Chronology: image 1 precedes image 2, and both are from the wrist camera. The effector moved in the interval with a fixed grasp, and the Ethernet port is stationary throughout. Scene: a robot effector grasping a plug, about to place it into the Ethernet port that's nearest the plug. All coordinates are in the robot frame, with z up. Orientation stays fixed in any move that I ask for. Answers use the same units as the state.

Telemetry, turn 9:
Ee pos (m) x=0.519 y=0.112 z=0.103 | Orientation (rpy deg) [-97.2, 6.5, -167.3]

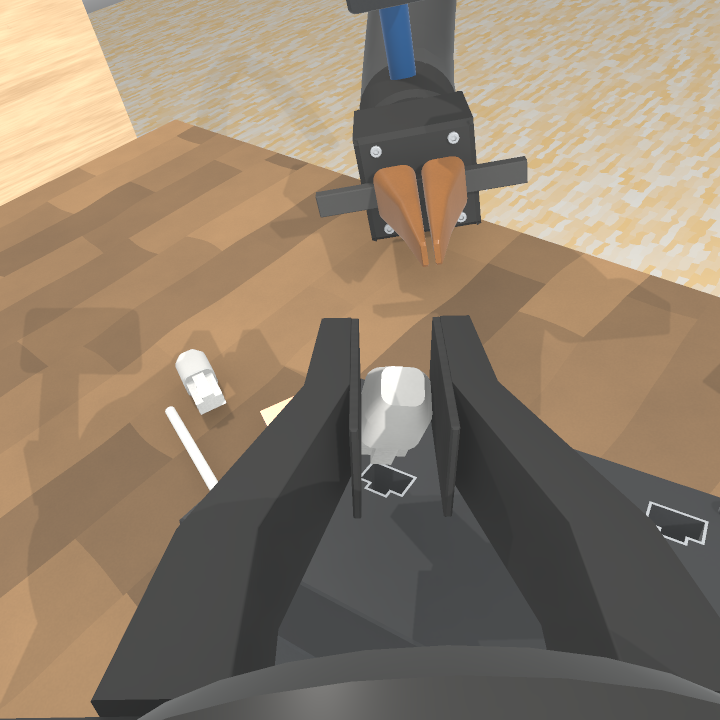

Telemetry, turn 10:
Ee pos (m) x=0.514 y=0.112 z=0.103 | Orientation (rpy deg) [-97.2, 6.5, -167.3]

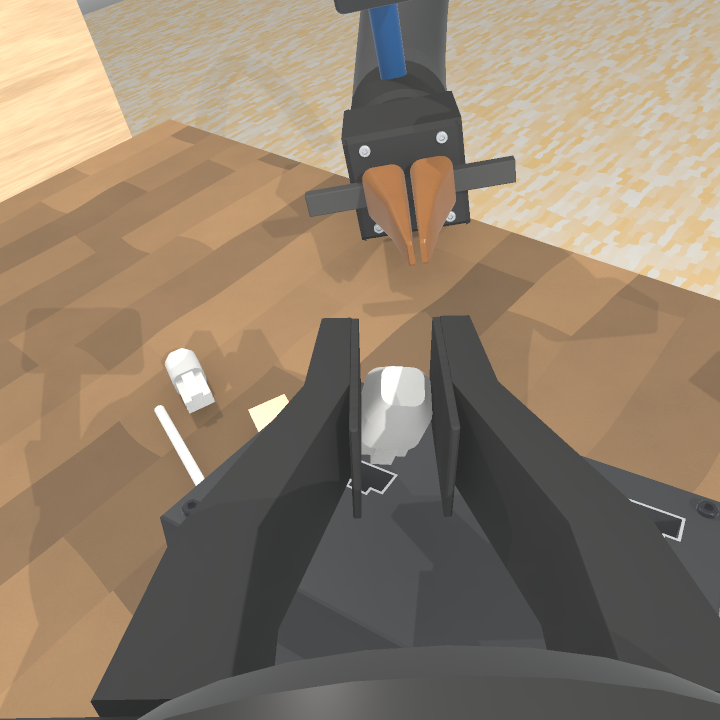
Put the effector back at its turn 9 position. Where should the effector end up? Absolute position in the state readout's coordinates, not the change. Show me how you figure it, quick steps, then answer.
Now at x=0.514 y=0.112 z=0.103
Move by x=0.005 y=0.000 z=0.000
x: 0.514 + 0.005 = 0.519
y: 0.112 + 0.000 = 0.112
z: 0.103 + 0.000 = 0.103
=> x=0.519 y=0.112 z=0.103
